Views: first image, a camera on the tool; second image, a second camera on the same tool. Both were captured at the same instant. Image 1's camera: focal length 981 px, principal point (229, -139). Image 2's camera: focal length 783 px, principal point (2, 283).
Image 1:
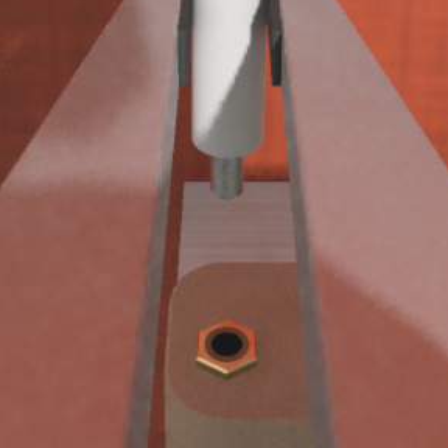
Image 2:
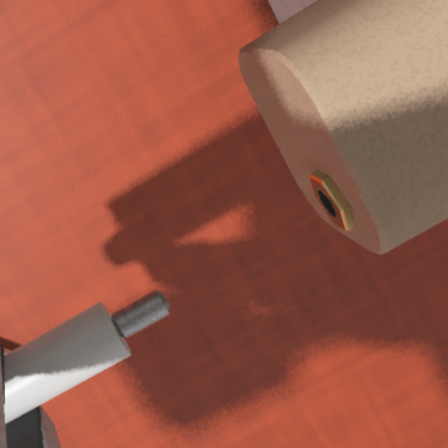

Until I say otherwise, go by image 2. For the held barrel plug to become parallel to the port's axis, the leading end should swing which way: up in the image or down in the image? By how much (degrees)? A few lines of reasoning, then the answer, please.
Leading end at (166, 299)
30 mm back along its center line: (31, 374)
If it were straight, that would be at (32, 376)
The difference has a component of 1.9 px up in the image
At about 5.11 px/mm, that's 1.9 / 5.11 = 0.4 mm
Its back end leans asin(0.4 / 30) = 1° that way, so its leading end points down in the image
Answer: 1 deg up

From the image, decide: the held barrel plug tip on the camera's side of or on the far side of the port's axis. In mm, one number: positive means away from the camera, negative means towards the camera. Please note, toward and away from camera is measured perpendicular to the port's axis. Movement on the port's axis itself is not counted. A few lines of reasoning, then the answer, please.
Image 2: leading end at (166, 299), port at (327, 203)
Image 1: leading end at (226, 192), port at (226, 344)
Let g be the gap along the axis, d the offset away from image 2's camera, and s the offset downward in image 2
s ≈ 0.7 mm
In image 2 it looks 33.1 mm out along the axis: 0.98 g + 0.21 d = 33.1
In image 1 it looks 23.2 mm out along the axis: 0.71 g + 0.65 d - 0.27 s = 23.2
Solving: g = 34.0 mm, d = -1.2 mm
Answer: -1.2

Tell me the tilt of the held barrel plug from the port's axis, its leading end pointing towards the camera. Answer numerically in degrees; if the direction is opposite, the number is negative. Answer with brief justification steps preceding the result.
If it were straight, the held barrel plug would be seen about 90° from end-on
It's seen about 91° from end-on
Its back end leans 91 - 90 = 1° away from the camera, so its leading end points towards the camera
Answer: 1
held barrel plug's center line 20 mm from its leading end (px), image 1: (228, 89)
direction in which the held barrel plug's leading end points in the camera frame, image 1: [-0.01, 0.95, 0.31]
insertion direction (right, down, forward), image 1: [0.00, 0.95, 0.32]
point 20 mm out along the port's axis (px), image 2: (230, 258)
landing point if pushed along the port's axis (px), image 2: (330, 205)
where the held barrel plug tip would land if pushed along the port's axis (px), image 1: (226, 351)

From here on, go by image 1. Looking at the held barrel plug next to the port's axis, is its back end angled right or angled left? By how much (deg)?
1 deg right

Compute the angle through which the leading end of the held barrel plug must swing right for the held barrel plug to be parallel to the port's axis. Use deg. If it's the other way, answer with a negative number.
1
